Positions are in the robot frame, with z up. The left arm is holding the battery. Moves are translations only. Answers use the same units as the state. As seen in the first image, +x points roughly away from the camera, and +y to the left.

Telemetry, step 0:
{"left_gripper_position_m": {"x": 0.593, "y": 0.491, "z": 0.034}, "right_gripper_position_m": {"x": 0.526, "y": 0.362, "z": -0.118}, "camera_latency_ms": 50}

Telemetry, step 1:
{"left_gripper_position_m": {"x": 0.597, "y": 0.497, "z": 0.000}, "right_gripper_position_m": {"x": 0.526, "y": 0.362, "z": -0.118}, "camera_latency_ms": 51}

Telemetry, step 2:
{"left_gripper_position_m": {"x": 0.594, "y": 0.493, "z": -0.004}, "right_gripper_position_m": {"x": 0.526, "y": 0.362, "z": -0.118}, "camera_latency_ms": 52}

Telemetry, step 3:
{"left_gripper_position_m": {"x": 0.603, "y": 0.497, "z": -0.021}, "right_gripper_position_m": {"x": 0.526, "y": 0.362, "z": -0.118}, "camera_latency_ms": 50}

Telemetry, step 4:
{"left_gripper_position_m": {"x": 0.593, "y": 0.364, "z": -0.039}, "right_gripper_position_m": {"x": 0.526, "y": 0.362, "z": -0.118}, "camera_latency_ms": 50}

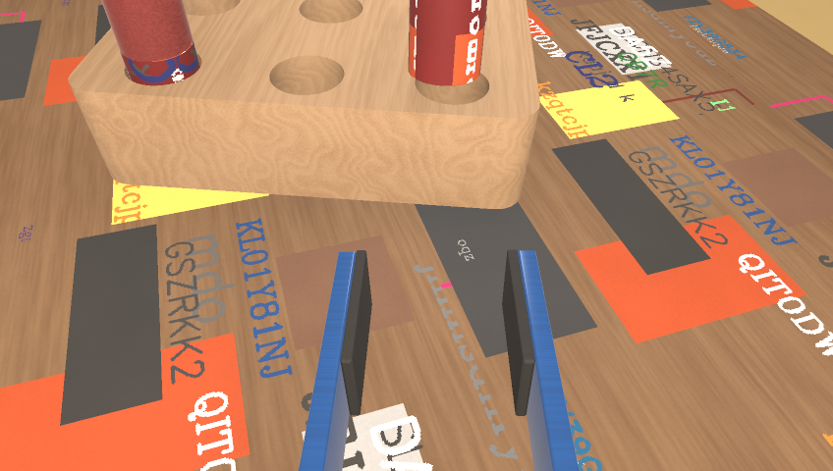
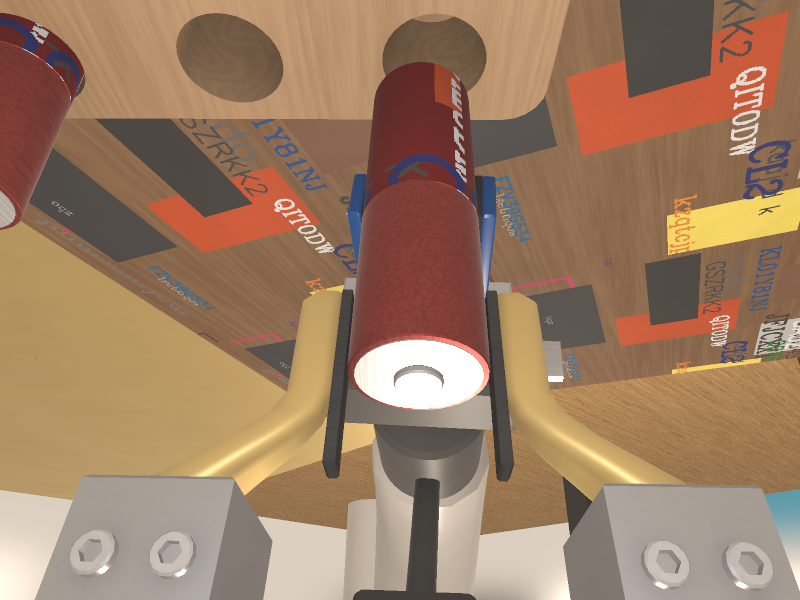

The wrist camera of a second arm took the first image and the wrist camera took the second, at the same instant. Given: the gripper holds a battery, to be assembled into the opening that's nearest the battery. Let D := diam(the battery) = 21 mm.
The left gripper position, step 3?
{"x": 0.603, "y": 0.497, "z": -0.021}

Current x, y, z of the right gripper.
{"x": 0.526, "y": 0.362, "z": -0.118}

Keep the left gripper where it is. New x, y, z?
{"x": 0.593, "y": 0.364, "z": -0.039}
